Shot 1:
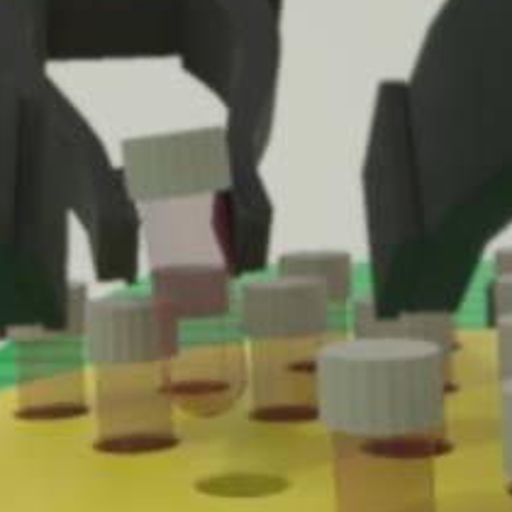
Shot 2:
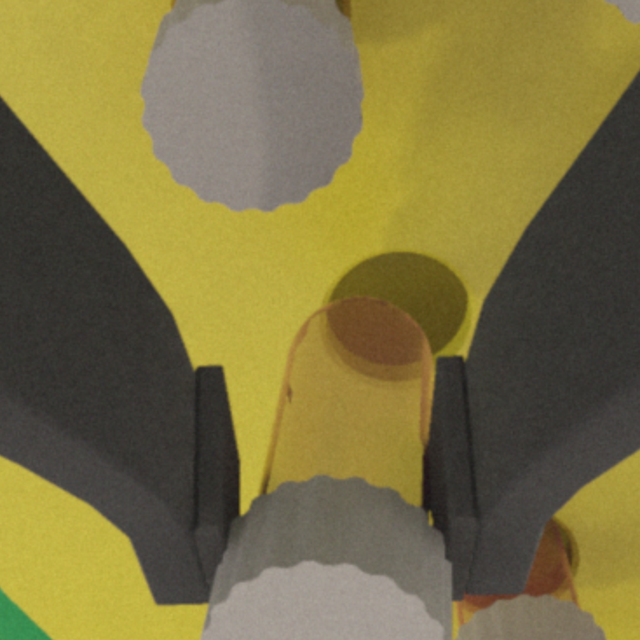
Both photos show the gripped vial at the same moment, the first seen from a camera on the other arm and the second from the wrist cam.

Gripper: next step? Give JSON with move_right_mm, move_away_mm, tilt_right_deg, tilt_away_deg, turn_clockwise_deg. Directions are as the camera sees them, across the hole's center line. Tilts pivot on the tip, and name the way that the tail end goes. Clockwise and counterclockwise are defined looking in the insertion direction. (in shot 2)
{"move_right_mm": 4.4, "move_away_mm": 5.2, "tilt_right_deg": 5, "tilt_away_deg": 1, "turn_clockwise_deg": 0}
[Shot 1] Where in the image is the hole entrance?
(243, 482)
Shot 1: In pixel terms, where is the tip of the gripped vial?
(211, 415)
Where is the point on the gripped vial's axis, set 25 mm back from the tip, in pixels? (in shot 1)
(193, 288)
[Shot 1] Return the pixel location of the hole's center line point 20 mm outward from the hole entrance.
(239, 378)
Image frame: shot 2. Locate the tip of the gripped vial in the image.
(363, 336)
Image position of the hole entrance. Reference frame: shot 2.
(398, 321)
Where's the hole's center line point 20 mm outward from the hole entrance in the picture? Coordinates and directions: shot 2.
(409, 404)
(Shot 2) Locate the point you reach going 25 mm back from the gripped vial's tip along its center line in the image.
(349, 454)
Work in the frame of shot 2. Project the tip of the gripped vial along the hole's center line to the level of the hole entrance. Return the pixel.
(359, 288)
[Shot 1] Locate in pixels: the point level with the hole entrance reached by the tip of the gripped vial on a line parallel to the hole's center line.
(214, 478)
